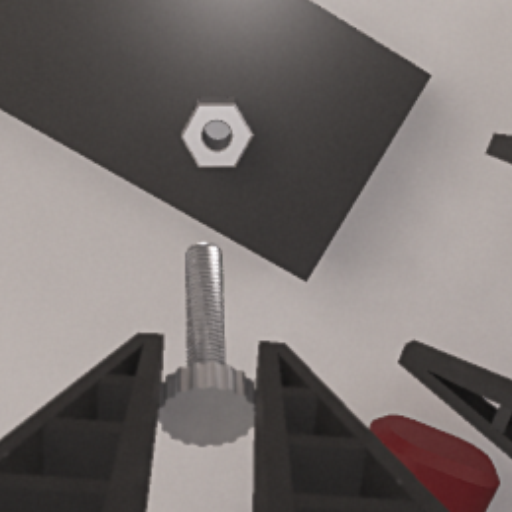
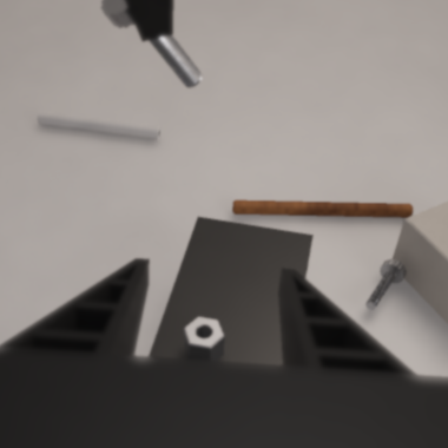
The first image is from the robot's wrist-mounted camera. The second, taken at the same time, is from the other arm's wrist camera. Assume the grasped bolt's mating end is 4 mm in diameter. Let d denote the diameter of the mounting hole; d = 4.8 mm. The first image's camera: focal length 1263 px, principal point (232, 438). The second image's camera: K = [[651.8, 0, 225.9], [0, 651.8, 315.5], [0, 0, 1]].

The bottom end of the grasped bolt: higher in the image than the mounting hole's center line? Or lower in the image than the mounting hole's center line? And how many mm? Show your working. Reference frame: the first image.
Tip at (203, 253), mounting hole at (216, 136)
Gap along the axis ≈ 79.5 mm
Pushed straight in, it lands at (216, 144)
Its miss has a component of 8.4 px down in the image
Scale that way ≈ 6.19 px/mm
Offset = 8.4 / 6.19 = 1.4 mm
Answer: 1.4 mm lower

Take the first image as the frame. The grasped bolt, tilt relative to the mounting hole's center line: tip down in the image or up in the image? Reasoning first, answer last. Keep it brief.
Tip at (203, 253)
20 mm back along its center line: (207, 402)
If it were straight, that would be at (198, 302)
The difference has a component of 109.5 px down in the image
At about 10.2 px/mm, that's 109.5 / 10.2 = 10.7 mm
Its tail end leans asin(10.7 / 20) = 32° that way, so its tip points up in the image
Answer: up

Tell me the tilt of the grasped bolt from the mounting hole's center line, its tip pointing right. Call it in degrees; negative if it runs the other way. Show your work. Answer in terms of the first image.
Tip at (203, 253)
20 mm back along its center line: (207, 402)
If it were straight, that would be at (198, 302)
The difference has a component of 7.1 px right
At about 10.66 px/mm, that's 7.1 / 10.66 = 0.7 mm
Its tail end leans asin(0.7 / 20) = 2° that way, so its tip points left
Answer: -2
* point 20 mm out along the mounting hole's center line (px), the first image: (214, 154)
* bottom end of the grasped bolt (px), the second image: (193, 80)
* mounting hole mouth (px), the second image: (204, 331)
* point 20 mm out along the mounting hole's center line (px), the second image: (203, 285)
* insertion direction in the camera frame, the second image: [-0.02, 0.62, 0.78]
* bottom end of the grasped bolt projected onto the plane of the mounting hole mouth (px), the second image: (199, 332)
